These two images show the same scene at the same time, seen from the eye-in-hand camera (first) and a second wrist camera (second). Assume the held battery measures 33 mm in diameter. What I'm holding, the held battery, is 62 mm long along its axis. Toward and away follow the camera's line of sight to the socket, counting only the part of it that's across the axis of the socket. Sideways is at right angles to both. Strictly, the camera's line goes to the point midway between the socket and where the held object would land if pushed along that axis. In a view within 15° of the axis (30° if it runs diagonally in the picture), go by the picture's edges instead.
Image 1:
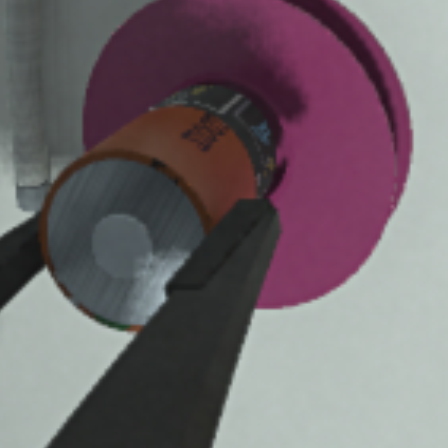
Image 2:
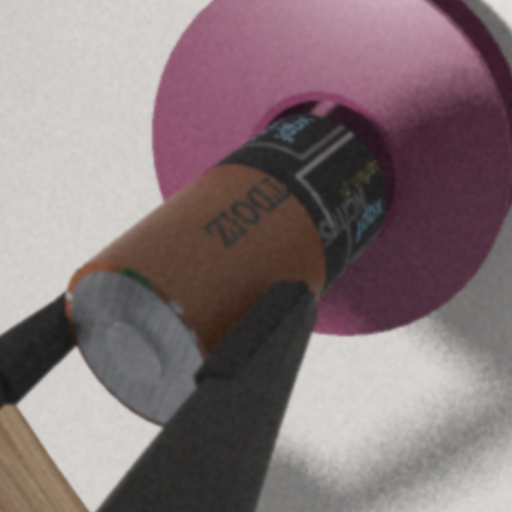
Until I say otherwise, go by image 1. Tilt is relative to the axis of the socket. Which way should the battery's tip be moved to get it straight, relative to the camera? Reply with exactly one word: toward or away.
toward
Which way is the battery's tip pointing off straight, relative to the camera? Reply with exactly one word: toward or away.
away
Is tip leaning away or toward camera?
away
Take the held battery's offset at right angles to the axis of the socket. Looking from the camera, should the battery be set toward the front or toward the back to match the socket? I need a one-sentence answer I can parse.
It should be set toward the front.
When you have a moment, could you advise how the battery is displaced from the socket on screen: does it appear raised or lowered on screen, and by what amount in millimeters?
Raised, 1.2 mm
